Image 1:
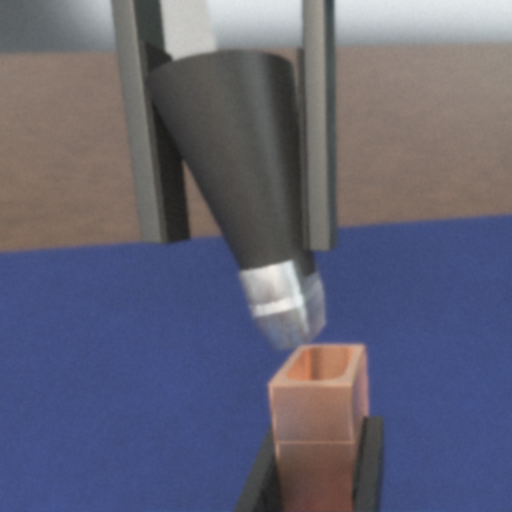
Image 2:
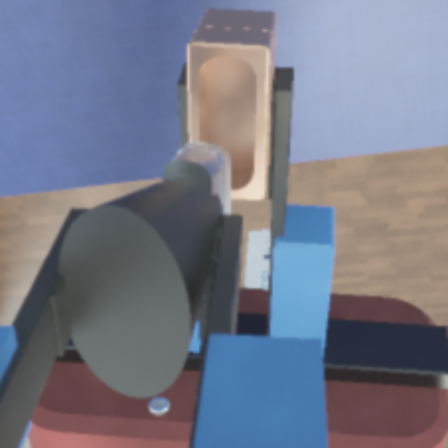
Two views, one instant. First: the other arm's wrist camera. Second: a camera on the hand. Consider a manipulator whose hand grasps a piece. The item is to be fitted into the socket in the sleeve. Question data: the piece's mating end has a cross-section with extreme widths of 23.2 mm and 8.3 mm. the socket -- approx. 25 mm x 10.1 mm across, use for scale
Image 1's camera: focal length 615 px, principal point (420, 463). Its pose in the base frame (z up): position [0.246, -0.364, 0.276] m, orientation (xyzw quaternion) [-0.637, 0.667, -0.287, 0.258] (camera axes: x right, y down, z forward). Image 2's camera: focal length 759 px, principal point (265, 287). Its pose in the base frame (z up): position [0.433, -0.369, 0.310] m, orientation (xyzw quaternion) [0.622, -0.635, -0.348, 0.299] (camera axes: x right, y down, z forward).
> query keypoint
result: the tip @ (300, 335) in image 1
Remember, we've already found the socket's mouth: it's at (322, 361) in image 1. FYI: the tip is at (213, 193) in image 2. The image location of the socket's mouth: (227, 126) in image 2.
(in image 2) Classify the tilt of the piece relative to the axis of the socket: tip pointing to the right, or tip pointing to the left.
Right

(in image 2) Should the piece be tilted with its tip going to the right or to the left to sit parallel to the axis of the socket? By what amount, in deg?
12° left

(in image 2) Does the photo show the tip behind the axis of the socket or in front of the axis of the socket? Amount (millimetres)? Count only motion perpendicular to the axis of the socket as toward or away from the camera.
10 mm behind

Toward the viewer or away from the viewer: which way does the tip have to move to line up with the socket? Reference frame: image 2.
Toward

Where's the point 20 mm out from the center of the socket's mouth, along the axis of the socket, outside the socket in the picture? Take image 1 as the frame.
(314, 247)

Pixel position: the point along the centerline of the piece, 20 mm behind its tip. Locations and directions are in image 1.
(262, 207)

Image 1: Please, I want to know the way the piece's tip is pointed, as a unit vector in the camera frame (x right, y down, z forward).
[0.21, 0.89, 0.40]

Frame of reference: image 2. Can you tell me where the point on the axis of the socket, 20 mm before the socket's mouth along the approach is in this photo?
(213, 175)

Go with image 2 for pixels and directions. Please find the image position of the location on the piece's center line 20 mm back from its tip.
(170, 248)

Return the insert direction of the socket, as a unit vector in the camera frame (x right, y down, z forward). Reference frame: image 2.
[0.07, -0.55, 0.83]

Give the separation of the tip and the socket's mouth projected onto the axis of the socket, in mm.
7

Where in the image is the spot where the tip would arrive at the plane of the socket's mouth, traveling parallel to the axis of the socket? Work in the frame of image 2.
(217, 177)

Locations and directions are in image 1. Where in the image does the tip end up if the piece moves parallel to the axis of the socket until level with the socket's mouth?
(303, 376)

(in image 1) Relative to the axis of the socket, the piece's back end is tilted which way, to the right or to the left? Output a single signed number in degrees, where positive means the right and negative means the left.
-12

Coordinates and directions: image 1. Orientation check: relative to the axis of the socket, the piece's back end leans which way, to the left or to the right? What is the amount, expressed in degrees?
12° left
